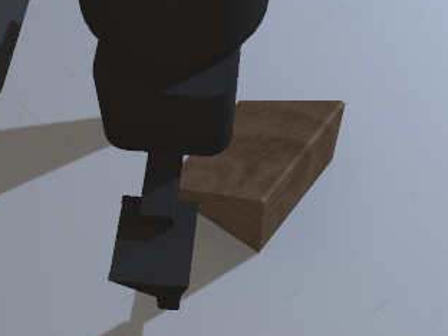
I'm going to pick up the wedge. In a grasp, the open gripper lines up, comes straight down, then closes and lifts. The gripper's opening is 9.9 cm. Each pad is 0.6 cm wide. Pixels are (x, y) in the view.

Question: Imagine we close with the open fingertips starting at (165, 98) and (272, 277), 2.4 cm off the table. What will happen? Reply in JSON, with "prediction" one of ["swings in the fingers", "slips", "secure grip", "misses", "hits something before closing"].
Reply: {"prediction": "slips"}
